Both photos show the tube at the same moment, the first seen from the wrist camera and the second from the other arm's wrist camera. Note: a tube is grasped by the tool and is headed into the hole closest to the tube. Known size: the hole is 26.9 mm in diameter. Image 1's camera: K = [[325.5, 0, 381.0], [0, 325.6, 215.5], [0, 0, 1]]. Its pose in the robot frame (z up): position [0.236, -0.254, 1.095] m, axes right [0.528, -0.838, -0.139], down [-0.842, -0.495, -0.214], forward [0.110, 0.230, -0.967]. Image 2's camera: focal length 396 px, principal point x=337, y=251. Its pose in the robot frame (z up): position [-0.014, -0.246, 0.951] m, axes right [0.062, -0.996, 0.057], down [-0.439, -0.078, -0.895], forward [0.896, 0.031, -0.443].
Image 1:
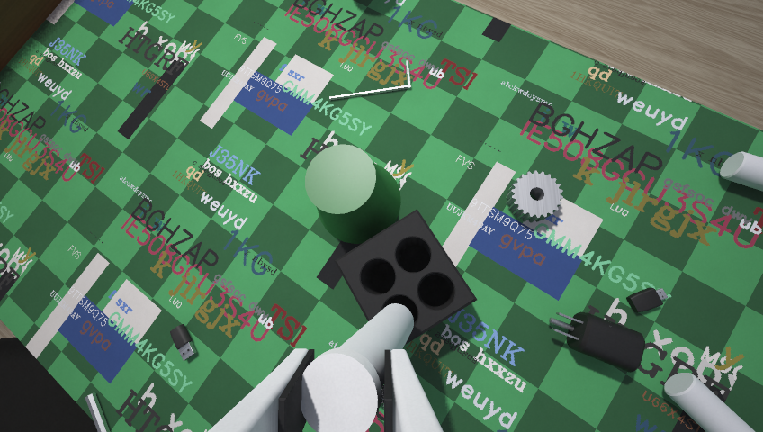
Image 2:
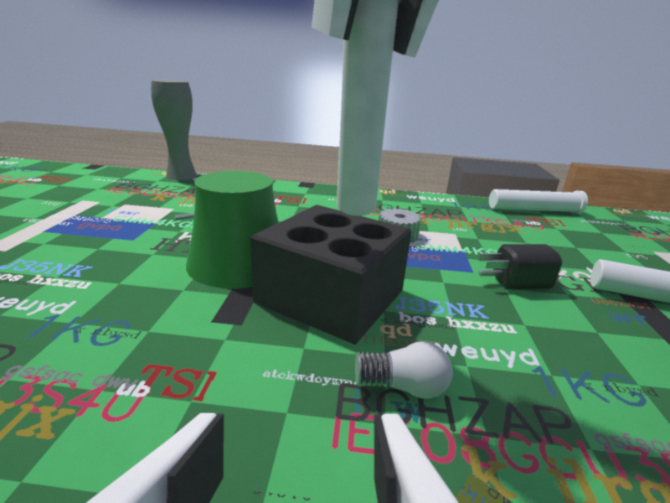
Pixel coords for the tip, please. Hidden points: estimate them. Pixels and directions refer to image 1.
x=396, y=321
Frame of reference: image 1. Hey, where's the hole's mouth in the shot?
x=399, y=314
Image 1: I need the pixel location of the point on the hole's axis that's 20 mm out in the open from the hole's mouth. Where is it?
x=397, y=316
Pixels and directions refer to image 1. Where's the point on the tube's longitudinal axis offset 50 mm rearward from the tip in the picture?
x=378, y=343
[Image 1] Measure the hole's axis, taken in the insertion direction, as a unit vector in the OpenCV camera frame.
[0.14, 0.21, 0.97]
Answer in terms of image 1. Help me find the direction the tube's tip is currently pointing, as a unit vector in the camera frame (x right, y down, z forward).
[0.23, 0.09, 0.97]
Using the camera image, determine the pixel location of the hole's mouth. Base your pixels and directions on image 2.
x=350, y=246
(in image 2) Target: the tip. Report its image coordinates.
x=356, y=207
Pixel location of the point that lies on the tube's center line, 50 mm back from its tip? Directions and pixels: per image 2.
x=362, y=120
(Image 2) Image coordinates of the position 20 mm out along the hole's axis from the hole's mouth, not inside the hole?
x=352, y=216
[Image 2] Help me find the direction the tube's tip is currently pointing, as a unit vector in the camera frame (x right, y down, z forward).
[-0.04, 0.82, 0.58]
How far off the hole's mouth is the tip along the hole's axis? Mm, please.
27.0 mm
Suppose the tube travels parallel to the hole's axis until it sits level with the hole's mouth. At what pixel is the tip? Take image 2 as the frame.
x=352, y=248
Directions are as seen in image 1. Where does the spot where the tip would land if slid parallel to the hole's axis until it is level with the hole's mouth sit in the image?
x=400, y=317
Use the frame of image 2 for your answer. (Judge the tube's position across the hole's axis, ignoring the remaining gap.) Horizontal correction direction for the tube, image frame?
left
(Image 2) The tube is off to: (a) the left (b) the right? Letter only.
b
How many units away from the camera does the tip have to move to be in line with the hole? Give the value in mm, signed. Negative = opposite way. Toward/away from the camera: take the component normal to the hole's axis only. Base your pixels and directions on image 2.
1.9
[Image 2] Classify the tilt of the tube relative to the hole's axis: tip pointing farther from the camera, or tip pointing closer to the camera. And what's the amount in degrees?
farther, 9°
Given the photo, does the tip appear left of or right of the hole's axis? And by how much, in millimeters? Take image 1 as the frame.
right, 0.2 mm
